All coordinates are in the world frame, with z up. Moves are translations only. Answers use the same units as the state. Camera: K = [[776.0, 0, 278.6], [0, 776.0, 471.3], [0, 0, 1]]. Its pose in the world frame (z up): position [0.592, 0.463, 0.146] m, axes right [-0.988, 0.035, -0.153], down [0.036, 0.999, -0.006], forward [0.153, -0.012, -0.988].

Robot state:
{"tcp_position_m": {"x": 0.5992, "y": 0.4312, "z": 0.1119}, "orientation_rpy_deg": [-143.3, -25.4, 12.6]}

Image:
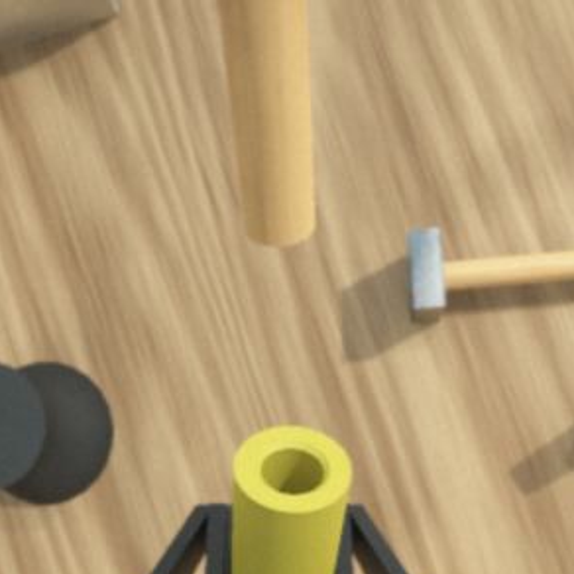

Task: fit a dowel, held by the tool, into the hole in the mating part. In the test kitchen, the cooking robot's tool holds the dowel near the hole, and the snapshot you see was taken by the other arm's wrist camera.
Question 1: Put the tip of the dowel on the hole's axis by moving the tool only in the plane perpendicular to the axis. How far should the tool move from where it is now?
{"x": -0.0024, "y": 0.0027, "z": 0.0019}
